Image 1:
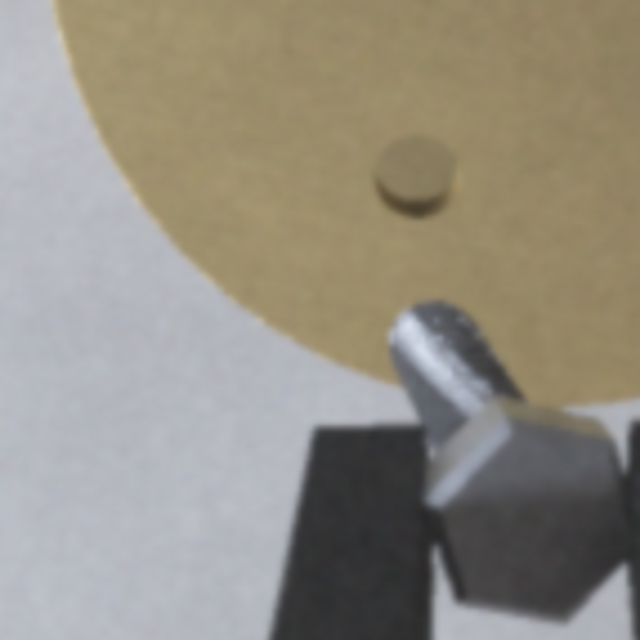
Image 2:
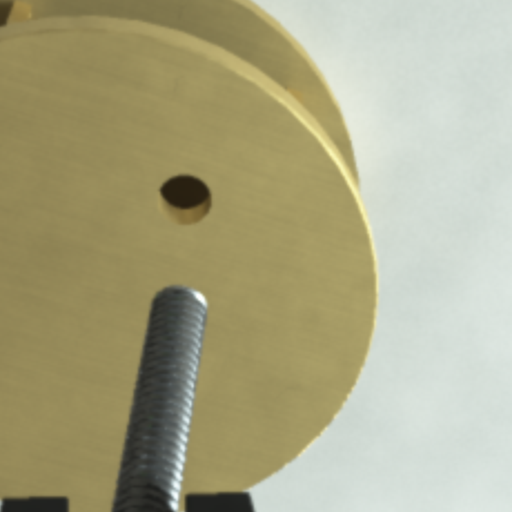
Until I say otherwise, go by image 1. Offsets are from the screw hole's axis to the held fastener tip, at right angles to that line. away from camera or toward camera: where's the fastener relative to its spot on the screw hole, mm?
away from camera, 2.6 mm
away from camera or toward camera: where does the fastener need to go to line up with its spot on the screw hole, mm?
toward camera, 2.6 mm
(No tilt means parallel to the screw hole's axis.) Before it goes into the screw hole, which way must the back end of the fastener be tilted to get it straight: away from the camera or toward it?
The back end must be tilted 10° away from the camera.
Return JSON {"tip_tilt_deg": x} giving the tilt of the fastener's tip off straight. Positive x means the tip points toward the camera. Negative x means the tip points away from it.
{"tip_tilt_deg": -10}
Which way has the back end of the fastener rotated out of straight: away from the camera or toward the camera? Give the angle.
Toward the camera, 10°
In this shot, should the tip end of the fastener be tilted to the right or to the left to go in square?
It should be tilted to the right.
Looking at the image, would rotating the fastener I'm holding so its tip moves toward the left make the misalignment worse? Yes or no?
Yes
